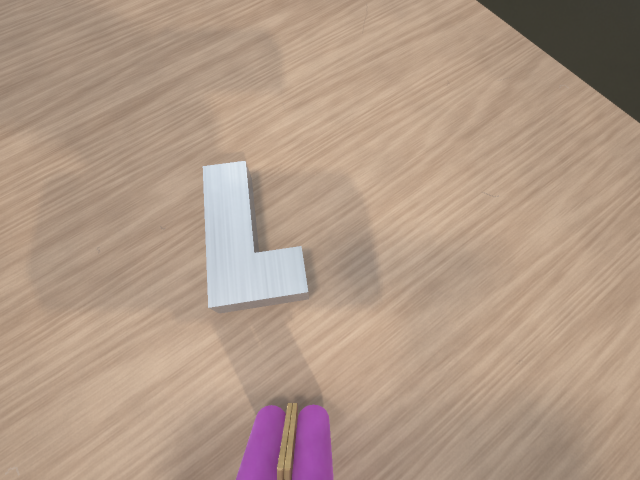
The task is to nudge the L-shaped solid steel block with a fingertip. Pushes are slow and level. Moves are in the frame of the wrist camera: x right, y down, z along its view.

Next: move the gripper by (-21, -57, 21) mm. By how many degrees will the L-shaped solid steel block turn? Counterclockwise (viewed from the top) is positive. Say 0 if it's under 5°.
0

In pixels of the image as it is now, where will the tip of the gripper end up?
(252, 274)

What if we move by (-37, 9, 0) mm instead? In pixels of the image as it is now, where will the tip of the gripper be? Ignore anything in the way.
(200, 442)
